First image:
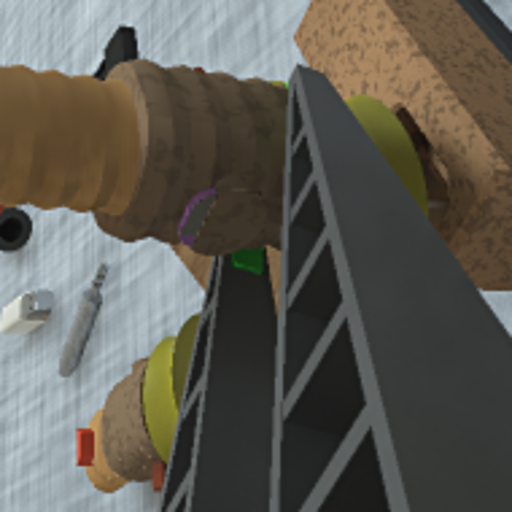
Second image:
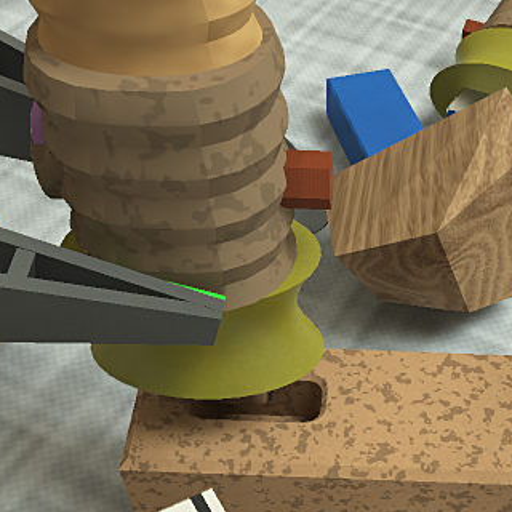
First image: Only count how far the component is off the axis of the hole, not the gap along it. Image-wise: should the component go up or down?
Up
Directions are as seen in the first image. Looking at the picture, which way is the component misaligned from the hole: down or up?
Down
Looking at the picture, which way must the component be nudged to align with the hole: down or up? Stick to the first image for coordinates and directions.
Up
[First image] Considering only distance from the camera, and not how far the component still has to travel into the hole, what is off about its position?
It is too close to the camera
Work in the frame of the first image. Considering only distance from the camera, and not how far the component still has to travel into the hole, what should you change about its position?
Move it farther from the camera
